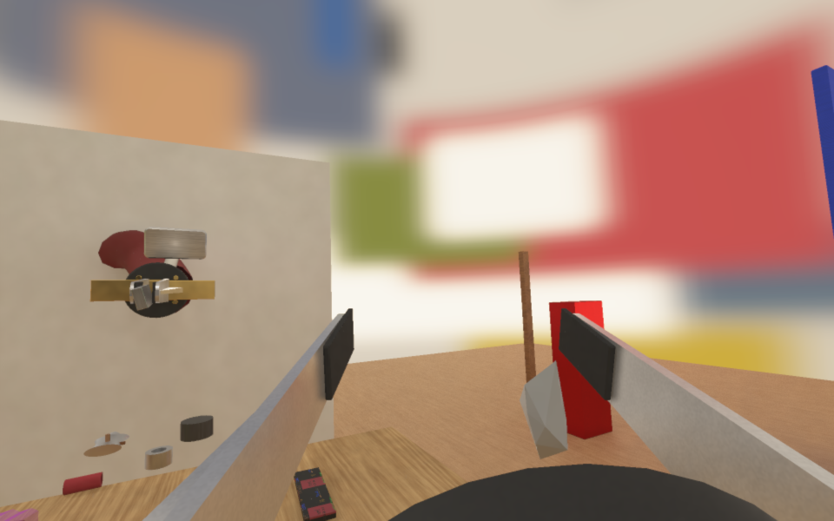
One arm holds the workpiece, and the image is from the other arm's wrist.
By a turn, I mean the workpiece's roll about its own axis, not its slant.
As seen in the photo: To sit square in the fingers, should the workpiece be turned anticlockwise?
No
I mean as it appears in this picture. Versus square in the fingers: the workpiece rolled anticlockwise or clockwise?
Anticlockwise
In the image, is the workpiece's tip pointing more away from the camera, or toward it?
Toward
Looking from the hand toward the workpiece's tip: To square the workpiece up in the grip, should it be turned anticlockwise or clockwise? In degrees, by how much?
Anticlockwise, 15.8 deg
